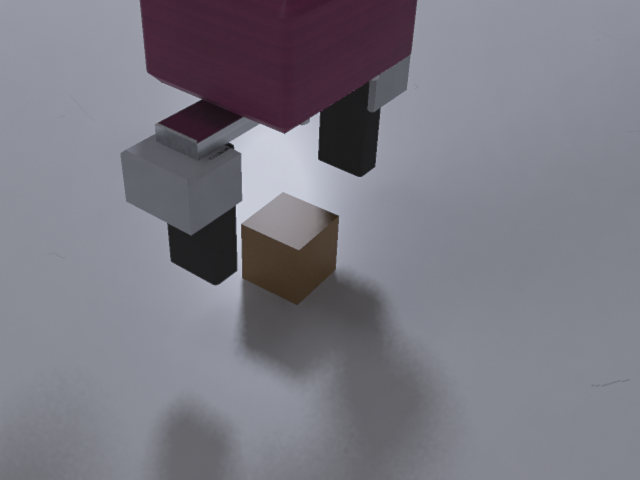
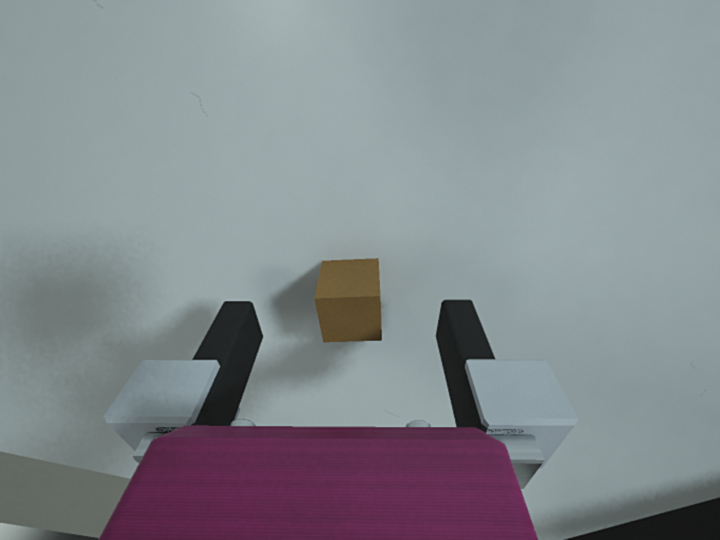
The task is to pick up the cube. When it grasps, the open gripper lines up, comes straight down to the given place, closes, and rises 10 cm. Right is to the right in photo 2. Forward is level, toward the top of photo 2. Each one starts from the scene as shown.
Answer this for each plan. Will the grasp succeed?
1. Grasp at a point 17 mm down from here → Yes.
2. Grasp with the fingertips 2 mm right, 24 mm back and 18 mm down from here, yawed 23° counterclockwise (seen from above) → No.
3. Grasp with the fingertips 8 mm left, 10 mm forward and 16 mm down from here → Yes.
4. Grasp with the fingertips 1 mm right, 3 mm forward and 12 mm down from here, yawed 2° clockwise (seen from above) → Yes.
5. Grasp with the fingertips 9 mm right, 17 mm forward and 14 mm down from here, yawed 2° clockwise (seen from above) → No.
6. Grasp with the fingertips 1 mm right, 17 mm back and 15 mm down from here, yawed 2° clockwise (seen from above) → Yes.
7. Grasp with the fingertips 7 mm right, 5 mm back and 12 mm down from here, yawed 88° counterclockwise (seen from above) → Yes.
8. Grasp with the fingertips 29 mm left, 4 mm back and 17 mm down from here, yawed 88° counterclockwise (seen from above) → No.
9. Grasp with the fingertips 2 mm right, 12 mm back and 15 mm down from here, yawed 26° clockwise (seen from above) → Yes.
